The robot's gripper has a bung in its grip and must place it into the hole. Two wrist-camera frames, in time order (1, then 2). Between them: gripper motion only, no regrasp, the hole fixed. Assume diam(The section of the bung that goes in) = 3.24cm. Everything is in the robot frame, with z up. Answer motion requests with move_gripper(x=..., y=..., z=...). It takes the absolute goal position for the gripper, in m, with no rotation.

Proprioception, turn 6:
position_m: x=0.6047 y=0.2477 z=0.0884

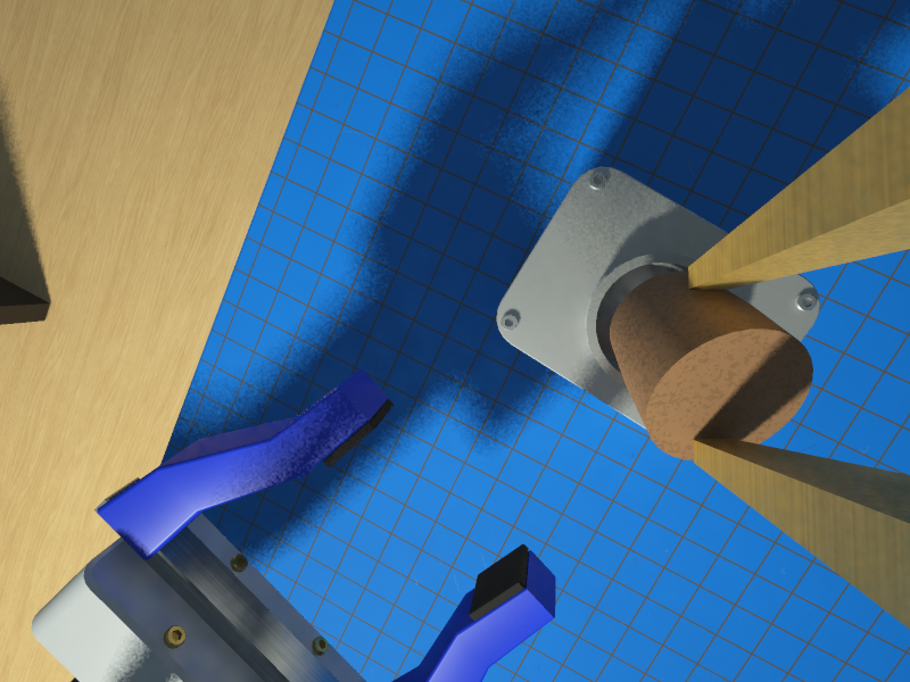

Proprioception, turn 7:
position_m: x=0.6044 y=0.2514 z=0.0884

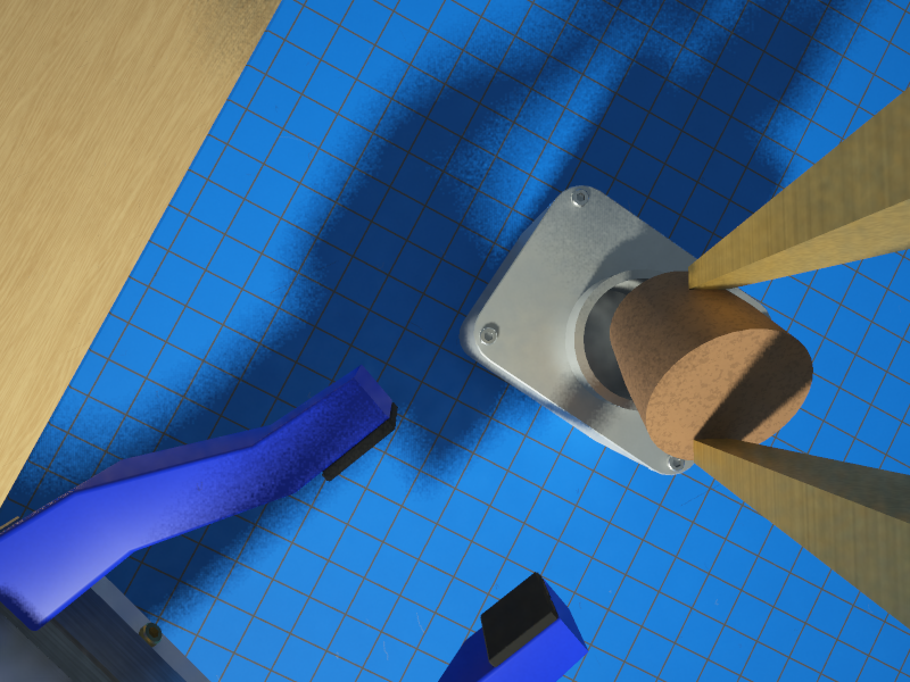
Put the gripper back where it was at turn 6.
move_gripper(x=0.6047, y=0.2477, z=0.0884)
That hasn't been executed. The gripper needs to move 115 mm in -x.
move_gripper(x=0.4894, y=0.2514, z=0.0884)
